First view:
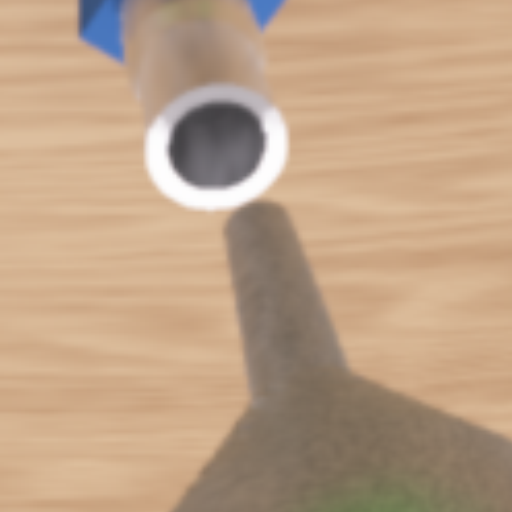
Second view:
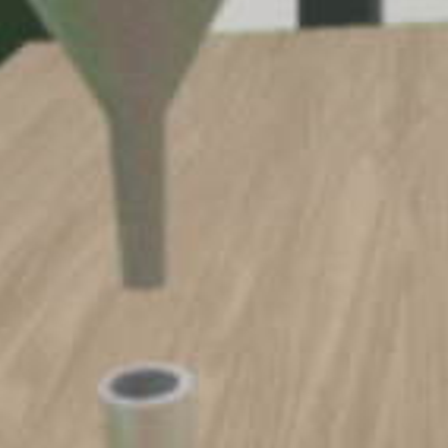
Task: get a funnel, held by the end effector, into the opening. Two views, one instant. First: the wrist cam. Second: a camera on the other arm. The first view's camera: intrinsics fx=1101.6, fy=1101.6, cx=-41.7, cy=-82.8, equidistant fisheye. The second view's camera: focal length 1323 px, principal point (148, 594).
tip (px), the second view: (143, 283)
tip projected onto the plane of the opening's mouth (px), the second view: (152, 377)
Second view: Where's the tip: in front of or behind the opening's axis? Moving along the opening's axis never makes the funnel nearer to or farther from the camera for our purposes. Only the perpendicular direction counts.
behind
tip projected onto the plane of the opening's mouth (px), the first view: (237, 153)
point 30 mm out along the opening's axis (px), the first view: (246, 272)
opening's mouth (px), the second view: (144, 383)
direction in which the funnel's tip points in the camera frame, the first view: [0.07, -0.31, 0.95]
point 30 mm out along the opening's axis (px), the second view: (130, 233)
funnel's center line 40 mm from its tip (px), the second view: (133, 59)
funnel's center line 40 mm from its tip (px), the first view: (322, 469)
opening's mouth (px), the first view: (217, 147)
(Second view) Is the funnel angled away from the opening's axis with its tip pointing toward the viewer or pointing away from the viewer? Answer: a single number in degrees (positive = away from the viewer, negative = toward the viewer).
-1
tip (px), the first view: (257, 229)
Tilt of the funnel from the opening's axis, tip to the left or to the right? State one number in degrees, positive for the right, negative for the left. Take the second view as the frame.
-2
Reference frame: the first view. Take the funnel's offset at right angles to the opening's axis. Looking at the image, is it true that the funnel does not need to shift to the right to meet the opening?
Yes
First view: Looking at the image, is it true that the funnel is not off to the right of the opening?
No
